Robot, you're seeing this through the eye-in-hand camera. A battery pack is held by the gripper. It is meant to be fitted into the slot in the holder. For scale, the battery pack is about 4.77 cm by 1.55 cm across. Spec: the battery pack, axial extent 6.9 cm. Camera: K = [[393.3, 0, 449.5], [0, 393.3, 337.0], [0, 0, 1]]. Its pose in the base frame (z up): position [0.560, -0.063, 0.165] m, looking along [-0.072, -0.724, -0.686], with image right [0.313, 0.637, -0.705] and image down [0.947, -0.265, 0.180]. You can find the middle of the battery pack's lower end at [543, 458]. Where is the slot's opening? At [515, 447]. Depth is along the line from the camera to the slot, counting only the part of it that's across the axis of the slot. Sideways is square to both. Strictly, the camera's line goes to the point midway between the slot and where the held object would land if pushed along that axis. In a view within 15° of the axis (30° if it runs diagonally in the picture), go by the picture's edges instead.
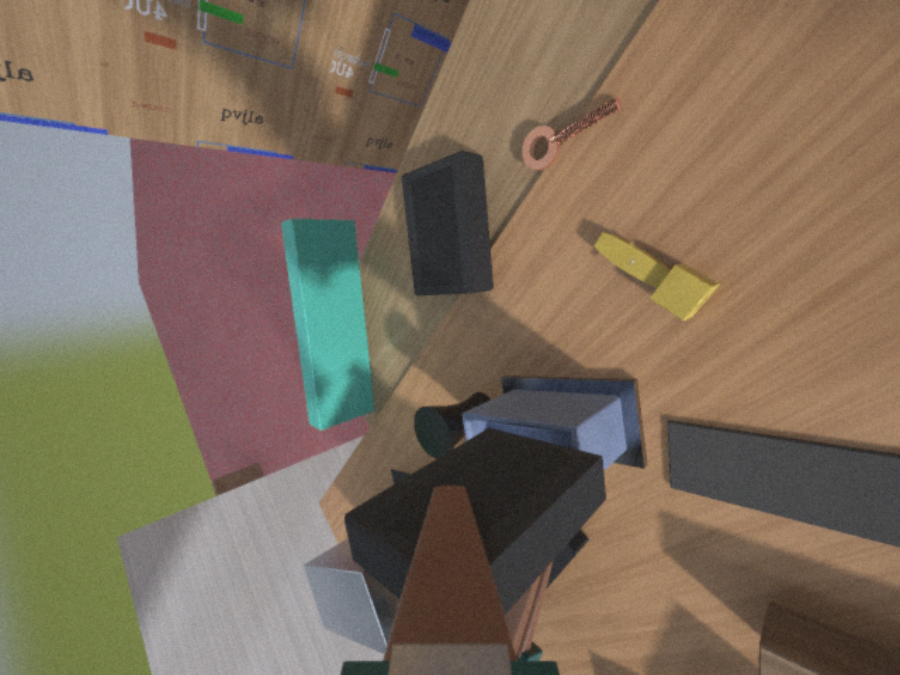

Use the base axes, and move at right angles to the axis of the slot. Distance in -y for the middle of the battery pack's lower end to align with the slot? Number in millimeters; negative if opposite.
+16.8
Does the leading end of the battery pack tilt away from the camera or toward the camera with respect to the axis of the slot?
Toward
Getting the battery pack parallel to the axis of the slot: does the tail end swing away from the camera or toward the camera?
Toward
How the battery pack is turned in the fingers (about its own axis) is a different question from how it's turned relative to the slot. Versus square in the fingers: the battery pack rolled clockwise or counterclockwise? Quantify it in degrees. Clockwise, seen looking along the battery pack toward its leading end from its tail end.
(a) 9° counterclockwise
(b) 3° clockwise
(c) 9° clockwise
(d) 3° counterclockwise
a
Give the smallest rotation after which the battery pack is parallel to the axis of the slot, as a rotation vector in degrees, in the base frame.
[-2, -3, 0]
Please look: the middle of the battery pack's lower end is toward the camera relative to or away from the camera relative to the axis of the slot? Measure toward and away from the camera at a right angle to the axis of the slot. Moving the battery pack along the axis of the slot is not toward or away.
Toward
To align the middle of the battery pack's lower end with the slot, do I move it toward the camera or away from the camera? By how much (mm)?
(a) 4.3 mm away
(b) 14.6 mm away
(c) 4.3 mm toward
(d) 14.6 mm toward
b
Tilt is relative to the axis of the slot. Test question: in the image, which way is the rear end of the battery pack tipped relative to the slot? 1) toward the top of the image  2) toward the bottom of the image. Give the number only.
2
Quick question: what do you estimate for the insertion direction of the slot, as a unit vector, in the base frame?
[0.00, 0.00, -1.00]
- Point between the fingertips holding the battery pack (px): [449, 517]
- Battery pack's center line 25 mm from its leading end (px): [501, 491]
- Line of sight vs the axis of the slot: 44°
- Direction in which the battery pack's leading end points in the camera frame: [0.71, -0.23, 0.67]
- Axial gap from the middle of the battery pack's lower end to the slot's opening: 5.6 mm
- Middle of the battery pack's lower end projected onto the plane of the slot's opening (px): [551, 452]
